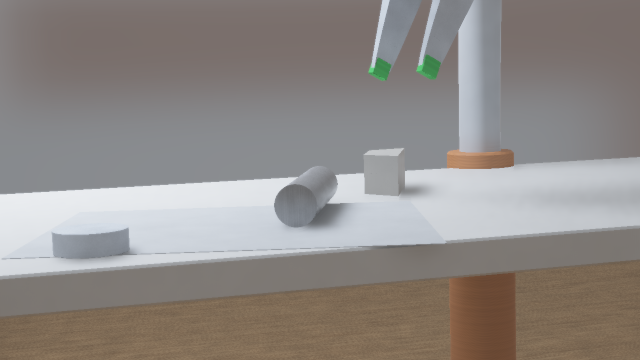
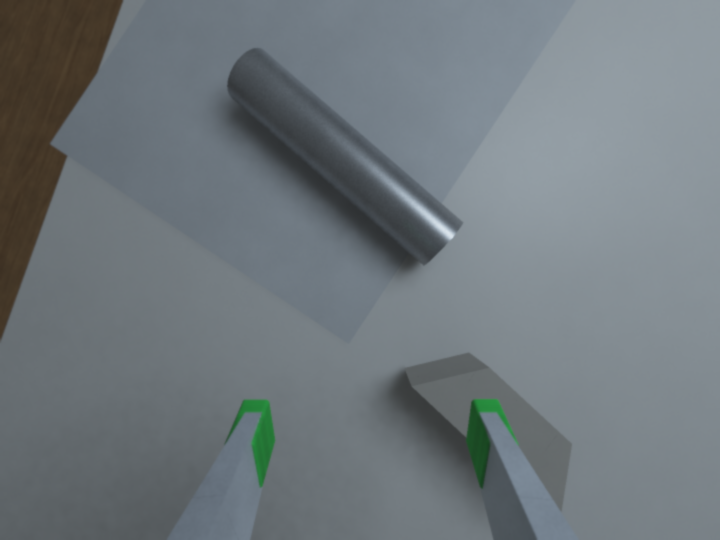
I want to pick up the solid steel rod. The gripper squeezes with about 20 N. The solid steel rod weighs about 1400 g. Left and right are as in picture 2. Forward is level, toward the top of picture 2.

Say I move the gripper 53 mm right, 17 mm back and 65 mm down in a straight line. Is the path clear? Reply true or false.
true
